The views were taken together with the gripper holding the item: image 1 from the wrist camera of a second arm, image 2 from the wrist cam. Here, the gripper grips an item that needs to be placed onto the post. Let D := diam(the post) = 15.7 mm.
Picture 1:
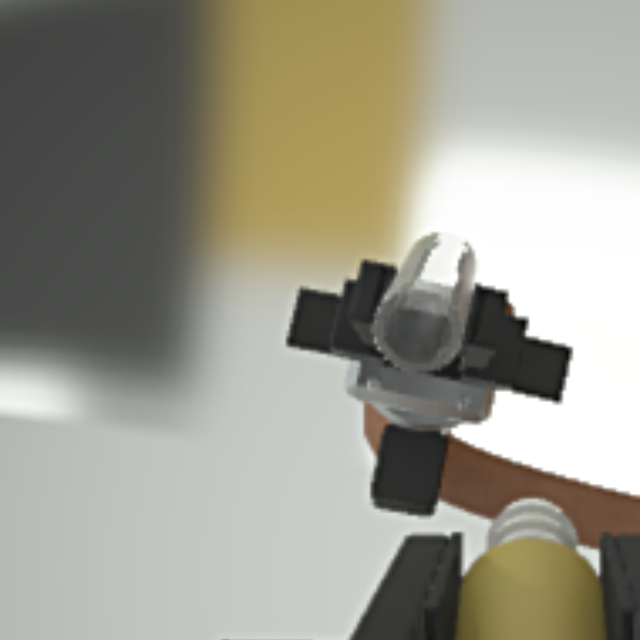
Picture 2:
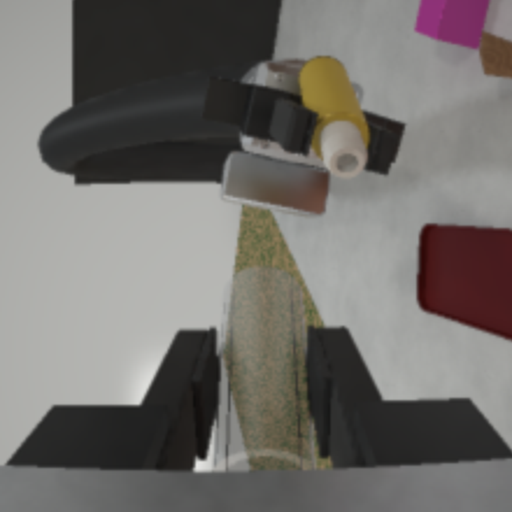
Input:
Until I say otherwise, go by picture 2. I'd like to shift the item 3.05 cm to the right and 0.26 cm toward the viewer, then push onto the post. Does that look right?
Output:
Yes. It's already straight, so go ahead.
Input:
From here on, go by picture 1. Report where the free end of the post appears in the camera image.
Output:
[532, 527]
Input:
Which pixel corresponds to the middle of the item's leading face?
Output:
[417, 332]
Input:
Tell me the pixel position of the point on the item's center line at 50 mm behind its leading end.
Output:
[440, 269]
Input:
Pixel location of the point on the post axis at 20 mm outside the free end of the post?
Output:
[532, 469]
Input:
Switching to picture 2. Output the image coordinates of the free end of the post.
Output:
[347, 163]
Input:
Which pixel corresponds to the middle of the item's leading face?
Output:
[262, 295]
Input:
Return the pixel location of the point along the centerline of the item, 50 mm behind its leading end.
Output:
[264, 459]
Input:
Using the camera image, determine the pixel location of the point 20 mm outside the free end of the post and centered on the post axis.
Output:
[355, 194]
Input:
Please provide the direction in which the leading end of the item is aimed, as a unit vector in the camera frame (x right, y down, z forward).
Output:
[0.00, -0.75, 0.66]
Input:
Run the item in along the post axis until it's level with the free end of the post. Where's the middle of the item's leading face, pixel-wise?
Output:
[260, 180]
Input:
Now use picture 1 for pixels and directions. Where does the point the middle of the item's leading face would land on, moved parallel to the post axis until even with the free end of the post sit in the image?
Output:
[372, 460]
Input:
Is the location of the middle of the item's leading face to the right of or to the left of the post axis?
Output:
Left
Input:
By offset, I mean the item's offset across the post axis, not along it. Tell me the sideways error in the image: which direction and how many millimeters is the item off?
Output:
Left, 29.3 mm
